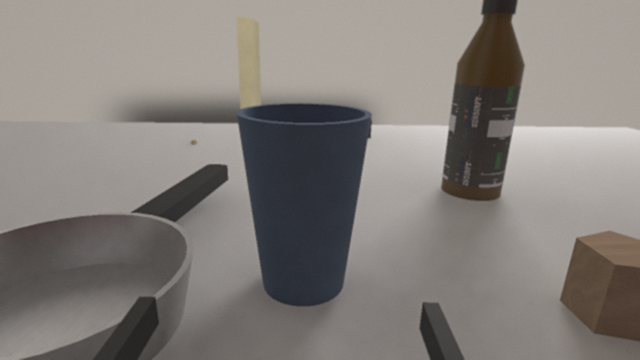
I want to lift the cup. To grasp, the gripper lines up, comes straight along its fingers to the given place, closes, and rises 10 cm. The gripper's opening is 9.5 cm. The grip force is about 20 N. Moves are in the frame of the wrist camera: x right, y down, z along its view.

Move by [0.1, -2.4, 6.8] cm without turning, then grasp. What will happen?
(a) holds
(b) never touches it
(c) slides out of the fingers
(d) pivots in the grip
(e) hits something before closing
c

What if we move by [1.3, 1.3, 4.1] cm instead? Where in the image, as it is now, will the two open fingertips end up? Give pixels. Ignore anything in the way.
[224, 305] and [425, 309]

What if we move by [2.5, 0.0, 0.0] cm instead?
[226, 308] and [487, 313]

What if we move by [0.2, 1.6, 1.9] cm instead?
[183, 329] and [411, 334]

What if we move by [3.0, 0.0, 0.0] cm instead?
[240, 307] and [501, 312]
